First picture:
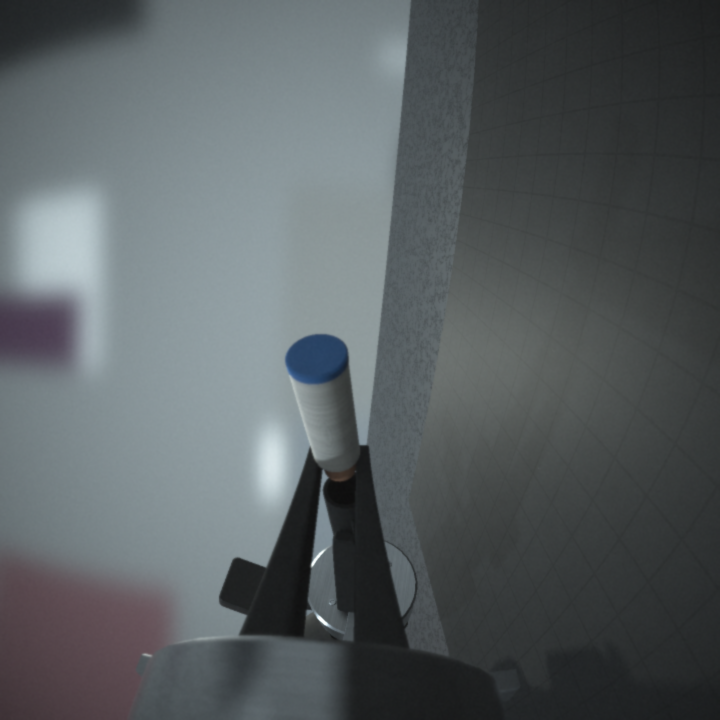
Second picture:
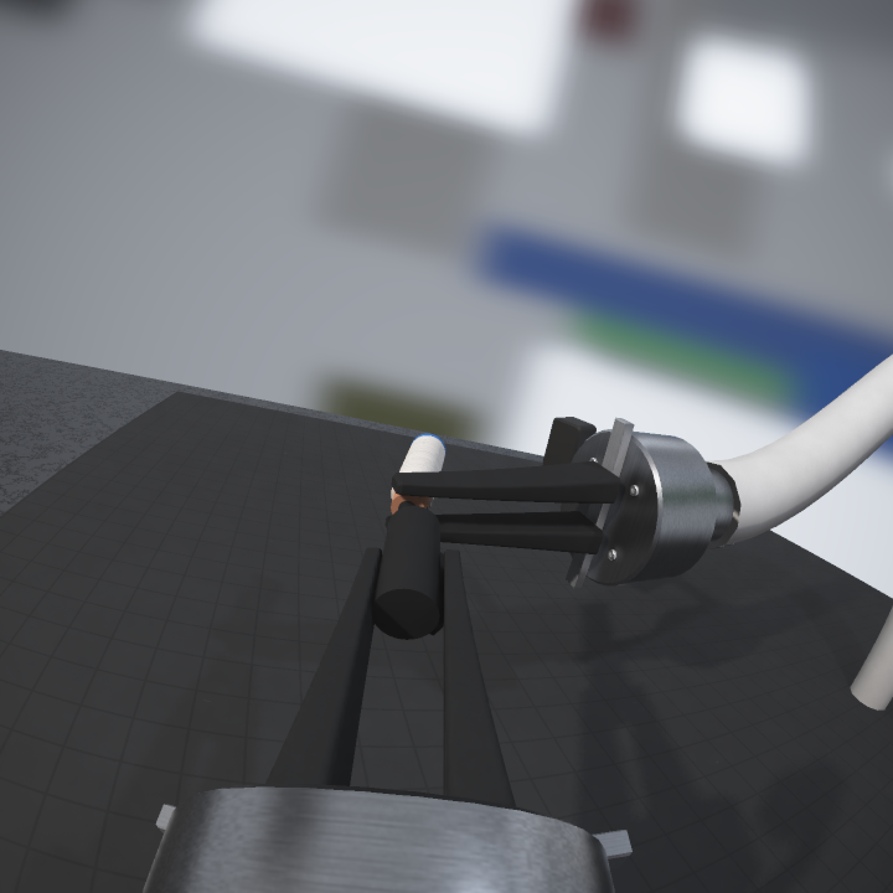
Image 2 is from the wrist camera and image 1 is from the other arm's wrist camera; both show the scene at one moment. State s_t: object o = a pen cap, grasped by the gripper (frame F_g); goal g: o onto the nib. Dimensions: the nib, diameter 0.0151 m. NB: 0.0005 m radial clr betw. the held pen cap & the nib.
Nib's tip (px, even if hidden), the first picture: (342, 475)
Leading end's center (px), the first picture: (345, 488)
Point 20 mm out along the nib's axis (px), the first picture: (346, 495)
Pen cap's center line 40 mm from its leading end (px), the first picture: (351, 529)
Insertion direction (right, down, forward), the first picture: [-0.07, -0.71, -0.70]
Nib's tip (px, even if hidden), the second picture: (404, 518)
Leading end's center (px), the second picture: (414, 528)
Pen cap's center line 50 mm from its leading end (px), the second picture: (405, 614)
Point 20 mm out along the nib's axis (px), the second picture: (394, 546)
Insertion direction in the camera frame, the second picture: [0.09, -0.36, 0.93]
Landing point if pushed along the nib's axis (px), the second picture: (415, 523)
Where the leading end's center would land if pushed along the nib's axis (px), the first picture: (344, 484)
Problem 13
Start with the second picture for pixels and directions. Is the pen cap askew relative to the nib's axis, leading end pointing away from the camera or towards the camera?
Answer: Away
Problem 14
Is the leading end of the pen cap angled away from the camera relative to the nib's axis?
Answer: Yes
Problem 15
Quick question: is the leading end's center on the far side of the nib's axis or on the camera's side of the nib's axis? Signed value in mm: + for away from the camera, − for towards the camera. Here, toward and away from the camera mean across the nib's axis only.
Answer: 0.6
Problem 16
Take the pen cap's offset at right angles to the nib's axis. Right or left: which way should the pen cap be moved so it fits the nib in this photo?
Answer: left
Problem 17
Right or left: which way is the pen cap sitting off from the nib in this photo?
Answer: right
